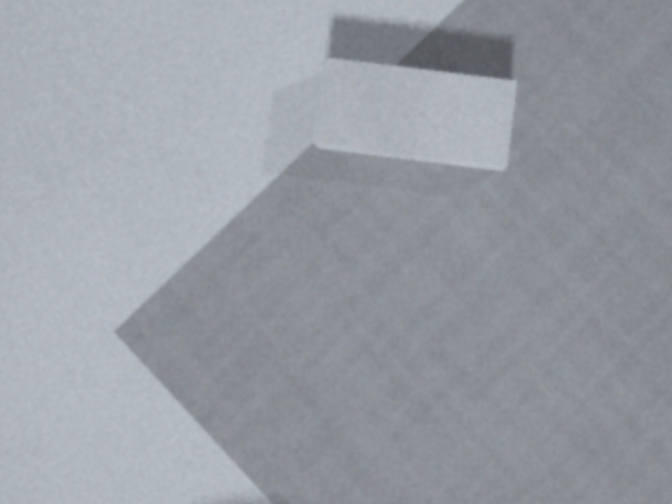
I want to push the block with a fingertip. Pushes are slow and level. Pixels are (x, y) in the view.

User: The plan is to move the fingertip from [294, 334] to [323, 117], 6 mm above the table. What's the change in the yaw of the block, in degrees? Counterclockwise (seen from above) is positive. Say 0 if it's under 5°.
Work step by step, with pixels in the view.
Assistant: In the view, it goes mostly up.
The center of mass is at [415, 115].
The push's line passes left of the center of mass.
Pushing up, left of the center of mass, turns it clockwise.
Answer: -21
